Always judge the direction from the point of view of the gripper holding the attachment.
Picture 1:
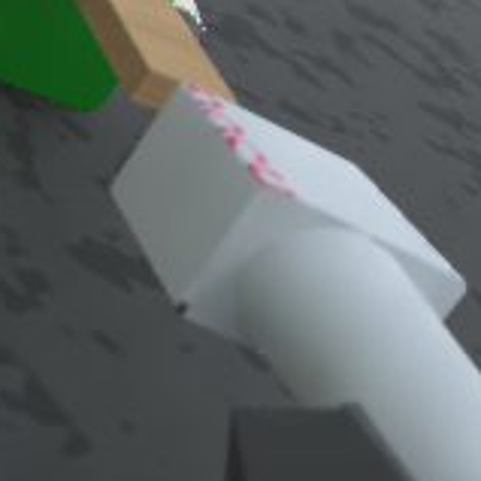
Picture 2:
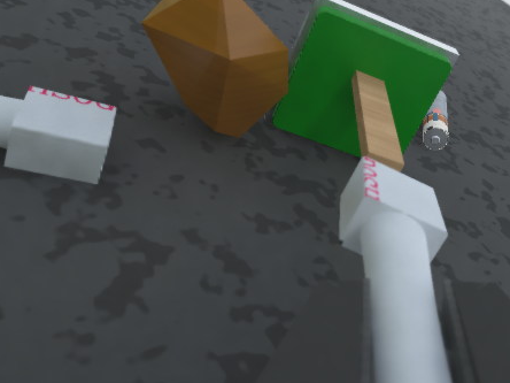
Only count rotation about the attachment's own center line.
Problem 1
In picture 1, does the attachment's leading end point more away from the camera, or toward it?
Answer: Away

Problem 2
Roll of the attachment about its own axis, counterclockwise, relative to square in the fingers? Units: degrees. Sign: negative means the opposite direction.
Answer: -28
